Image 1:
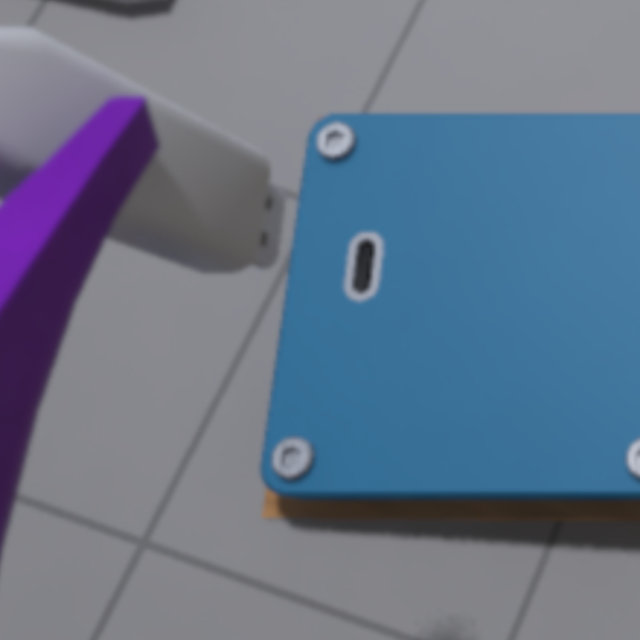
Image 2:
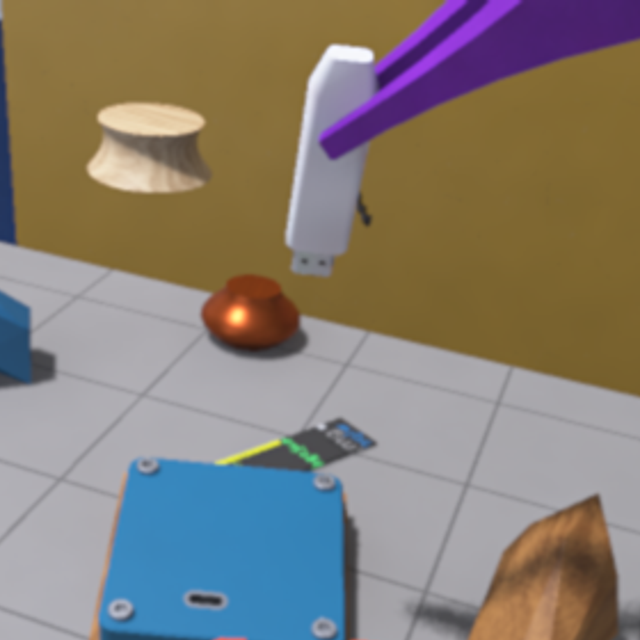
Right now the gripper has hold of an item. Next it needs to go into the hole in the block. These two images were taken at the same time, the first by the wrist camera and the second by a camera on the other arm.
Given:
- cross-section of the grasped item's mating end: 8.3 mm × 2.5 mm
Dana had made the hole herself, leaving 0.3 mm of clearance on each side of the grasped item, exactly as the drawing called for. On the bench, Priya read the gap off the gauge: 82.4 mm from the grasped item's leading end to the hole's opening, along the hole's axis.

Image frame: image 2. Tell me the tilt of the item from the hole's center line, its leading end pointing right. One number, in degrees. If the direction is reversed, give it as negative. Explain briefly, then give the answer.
Leading end at (311, 271)
30 mm back along its center line: (335, 136)
If it were straight, that would be at (331, 126)
The difference has a component of 4.1 px right
At about 5.48 px/mm, that's 4.1 / 5.48 = 0.7 mm
Its back end leans asin(0.7 / 30) = 1° that way, so its leading end points left
=> -1

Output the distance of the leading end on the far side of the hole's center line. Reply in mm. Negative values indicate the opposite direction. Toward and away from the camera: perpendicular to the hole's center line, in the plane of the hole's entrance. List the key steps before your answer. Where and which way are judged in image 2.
Image 2: leading end at (311, 271), hole at (205, 600)
Image 1: leading end at (271, 229), hole at (363, 266)
Let g be the gap along the axis, d the offset away from image 2's camera, and s the offset to the right in image 2
s ≈ 15.7 mm
In image 2 it looks 69.0 mm out along the axis: 0.64 g + 0.76 d - 0.04 s = 69.0
In image 1 it looks 9.3 mm out along the axis: 0.41 g - 0.78 d - 0.48 s = 9.3
Solving: g = 82.8 mm, d = 21.9 mm
=> +21.9

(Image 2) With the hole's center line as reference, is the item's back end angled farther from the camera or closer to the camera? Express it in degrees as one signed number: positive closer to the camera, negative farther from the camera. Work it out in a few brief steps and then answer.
If it were straight, the item would be seen about 59° from end-on
It's seen about 53° from end-on
Its back end leans 59 - 53 = 6° closer to the camera, so its leading end points farther from the camera
=> +6

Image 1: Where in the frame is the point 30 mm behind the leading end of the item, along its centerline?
(75, 141)

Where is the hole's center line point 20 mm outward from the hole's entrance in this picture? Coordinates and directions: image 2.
(209, 545)

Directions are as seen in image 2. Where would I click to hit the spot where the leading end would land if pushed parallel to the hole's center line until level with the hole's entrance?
(272, 545)

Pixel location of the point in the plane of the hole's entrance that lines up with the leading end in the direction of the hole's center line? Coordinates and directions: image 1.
(488, 367)

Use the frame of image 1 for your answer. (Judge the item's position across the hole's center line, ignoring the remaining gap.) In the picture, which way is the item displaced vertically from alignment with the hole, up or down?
Down

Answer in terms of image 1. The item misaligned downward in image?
Yes
